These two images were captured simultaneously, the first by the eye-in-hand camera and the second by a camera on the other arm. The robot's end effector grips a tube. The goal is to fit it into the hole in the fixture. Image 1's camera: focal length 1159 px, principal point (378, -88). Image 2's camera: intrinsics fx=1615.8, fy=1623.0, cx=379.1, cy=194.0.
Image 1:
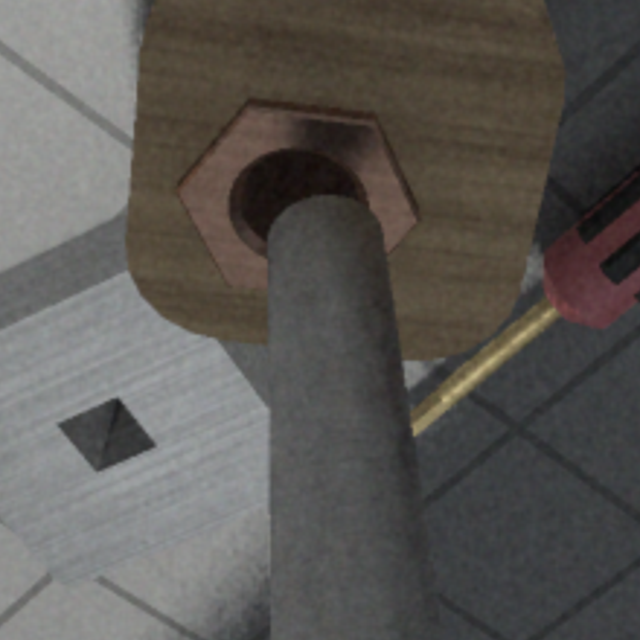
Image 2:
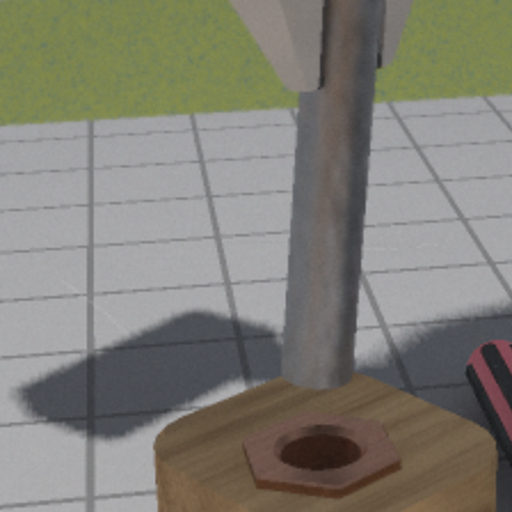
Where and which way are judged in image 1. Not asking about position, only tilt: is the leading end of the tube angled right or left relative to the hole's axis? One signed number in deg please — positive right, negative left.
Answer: -6
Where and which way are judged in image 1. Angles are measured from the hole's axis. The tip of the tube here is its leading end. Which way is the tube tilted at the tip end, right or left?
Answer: Left
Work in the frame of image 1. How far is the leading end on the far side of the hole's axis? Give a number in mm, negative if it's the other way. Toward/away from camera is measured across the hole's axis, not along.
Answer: -3.8
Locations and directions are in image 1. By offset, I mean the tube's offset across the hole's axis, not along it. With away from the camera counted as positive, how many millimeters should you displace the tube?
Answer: 3.8 mm
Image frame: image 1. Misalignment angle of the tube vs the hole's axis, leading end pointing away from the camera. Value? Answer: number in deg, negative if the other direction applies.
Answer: -2
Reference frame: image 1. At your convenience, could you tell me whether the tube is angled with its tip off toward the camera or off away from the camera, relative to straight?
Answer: Toward
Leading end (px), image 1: (325, 242)
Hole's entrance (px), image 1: (298, 208)
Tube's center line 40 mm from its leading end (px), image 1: (355, 614)
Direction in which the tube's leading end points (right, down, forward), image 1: [-0.09, -0.40, 0.91]
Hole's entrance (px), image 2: (320, 446)
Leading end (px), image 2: (316, 374)
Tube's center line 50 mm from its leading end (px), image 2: (337, 80)
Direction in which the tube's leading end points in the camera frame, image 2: [-0.08, 0.96, 0.28]
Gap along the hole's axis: 10.8 mm
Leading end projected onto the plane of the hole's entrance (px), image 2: (318, 433)
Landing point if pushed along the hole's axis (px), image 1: (329, 182)
